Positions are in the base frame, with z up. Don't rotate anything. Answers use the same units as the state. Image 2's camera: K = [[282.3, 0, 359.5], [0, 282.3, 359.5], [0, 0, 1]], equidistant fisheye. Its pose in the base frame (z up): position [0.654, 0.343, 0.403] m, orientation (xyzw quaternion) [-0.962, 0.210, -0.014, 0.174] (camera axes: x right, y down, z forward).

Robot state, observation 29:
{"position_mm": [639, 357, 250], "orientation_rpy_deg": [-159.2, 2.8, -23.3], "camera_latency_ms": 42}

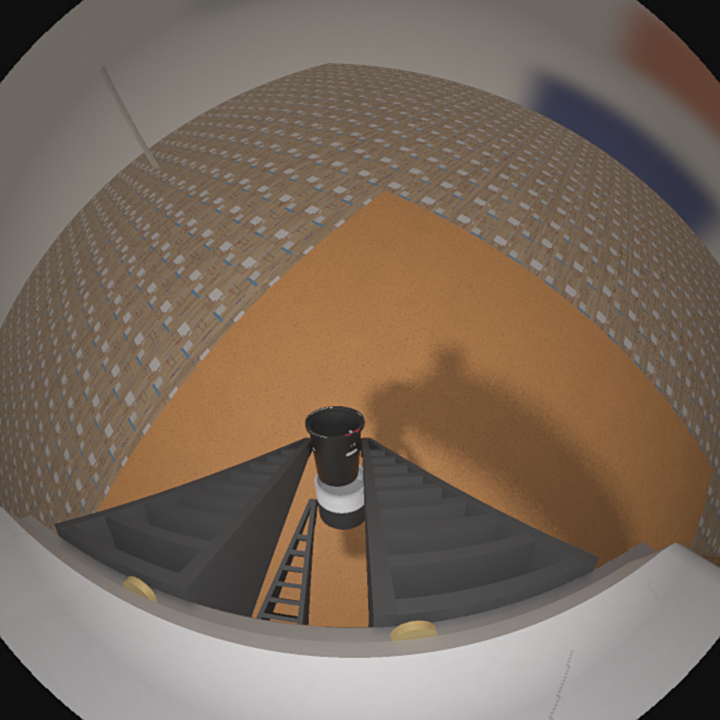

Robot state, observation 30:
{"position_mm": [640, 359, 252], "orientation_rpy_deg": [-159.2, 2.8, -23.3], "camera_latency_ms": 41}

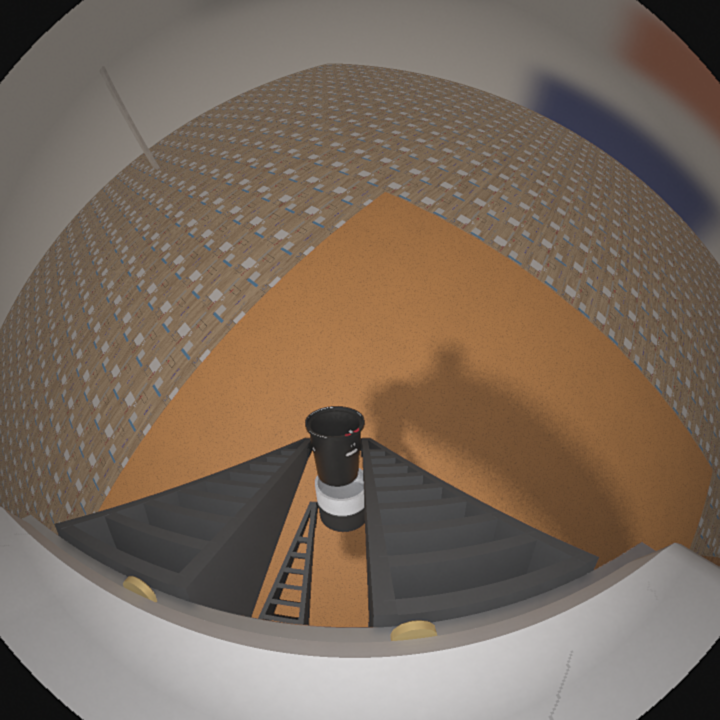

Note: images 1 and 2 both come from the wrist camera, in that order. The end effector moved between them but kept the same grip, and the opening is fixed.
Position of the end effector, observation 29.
[639, 357, 250]
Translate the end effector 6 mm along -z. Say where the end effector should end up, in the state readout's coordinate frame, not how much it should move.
[640, 359, 246]
